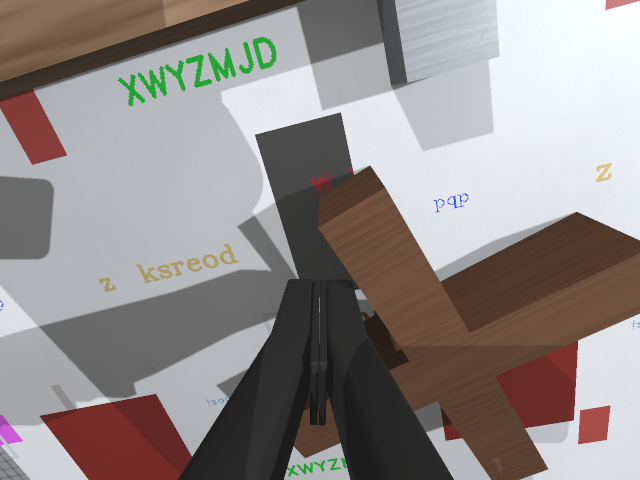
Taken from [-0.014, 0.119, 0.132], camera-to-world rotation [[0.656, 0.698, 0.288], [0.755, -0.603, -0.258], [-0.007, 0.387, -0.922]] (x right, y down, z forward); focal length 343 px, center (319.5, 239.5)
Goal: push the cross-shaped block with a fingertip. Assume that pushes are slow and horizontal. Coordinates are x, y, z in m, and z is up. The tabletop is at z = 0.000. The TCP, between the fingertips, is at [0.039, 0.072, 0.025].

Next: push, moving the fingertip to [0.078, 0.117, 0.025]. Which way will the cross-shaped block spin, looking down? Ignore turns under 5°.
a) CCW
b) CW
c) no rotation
b
